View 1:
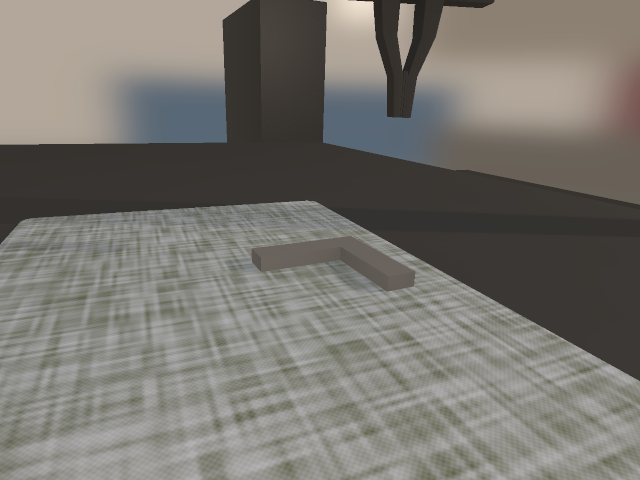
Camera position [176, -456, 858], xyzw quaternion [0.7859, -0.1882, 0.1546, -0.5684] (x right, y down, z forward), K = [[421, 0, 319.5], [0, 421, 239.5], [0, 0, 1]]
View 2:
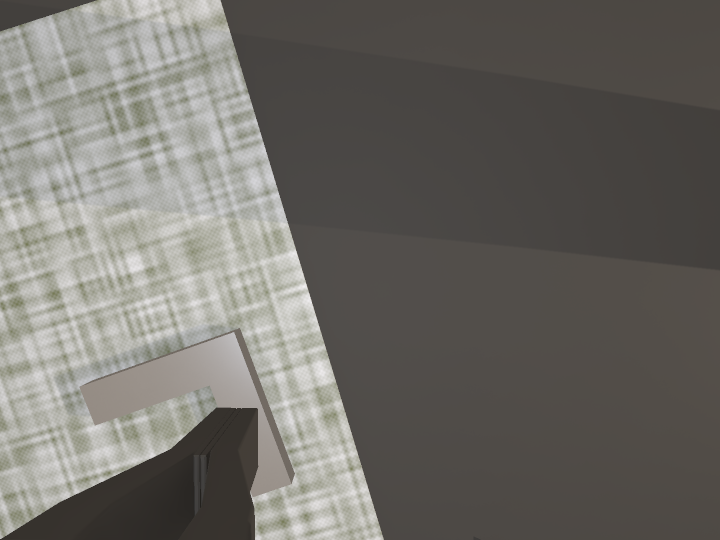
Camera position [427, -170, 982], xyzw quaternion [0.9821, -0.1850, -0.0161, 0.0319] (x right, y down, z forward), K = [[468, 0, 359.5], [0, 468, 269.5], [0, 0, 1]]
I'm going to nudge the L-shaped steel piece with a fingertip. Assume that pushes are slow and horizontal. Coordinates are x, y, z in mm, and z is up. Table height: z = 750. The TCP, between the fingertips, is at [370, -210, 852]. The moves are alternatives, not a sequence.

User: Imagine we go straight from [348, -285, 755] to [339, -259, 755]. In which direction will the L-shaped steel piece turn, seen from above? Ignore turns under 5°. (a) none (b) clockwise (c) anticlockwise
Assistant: a

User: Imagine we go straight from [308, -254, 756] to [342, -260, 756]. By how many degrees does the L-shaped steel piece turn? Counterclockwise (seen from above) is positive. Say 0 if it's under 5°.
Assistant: 21

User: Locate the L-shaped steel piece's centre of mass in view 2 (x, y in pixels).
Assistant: [204, 399]

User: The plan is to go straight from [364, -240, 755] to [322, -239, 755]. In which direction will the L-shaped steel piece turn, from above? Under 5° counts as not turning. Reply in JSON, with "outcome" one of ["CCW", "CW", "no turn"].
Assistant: {"outcome": "CW"}

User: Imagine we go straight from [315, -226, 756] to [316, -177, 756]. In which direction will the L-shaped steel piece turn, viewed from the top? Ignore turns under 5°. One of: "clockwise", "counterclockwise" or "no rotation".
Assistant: clockwise

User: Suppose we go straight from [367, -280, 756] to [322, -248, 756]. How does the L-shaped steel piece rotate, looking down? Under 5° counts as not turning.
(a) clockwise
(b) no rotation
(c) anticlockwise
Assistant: a
